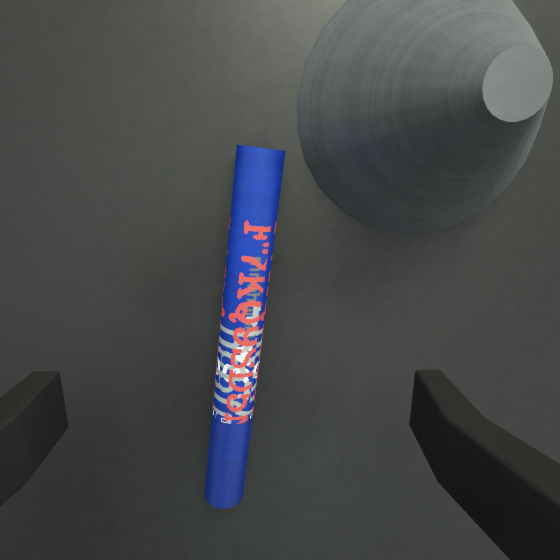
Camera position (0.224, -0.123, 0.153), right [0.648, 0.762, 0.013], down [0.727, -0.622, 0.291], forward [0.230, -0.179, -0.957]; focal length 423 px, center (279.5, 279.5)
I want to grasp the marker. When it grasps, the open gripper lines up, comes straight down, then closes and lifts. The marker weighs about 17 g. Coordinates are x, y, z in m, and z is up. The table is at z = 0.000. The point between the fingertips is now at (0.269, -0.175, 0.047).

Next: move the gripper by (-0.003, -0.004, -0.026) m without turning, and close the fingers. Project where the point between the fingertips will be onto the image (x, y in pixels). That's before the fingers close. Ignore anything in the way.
(231, 357)

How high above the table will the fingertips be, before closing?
0.021 m

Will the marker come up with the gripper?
No
